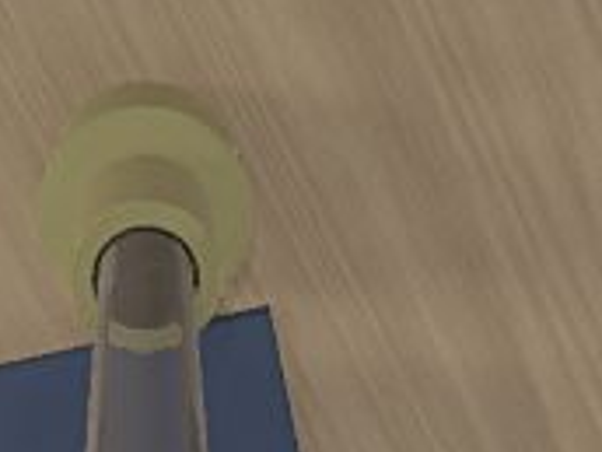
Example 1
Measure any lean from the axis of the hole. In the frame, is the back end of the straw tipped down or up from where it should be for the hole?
down
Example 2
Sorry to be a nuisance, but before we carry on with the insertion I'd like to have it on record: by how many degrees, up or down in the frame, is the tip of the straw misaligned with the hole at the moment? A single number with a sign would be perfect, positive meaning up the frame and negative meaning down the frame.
+8°
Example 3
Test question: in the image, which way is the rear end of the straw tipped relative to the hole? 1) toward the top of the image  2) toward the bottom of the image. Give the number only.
2
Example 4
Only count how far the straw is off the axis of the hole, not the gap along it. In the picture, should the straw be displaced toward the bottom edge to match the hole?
Yes
